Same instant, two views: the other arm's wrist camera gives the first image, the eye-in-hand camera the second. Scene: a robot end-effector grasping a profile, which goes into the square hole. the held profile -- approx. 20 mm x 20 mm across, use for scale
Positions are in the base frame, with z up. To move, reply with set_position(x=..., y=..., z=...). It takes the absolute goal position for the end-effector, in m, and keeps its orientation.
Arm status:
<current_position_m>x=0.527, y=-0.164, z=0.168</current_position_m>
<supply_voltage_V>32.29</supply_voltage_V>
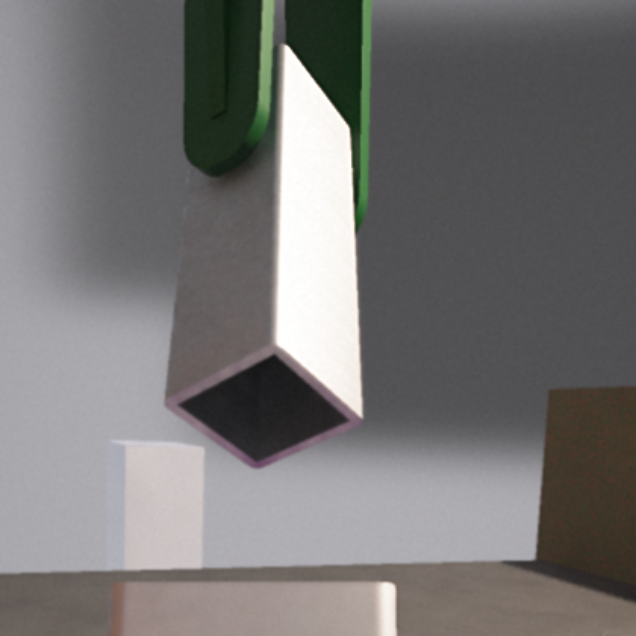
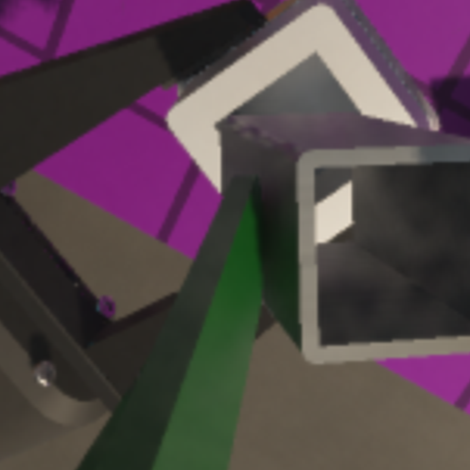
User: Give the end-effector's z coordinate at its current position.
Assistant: 0.168
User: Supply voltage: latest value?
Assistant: 32.29 V
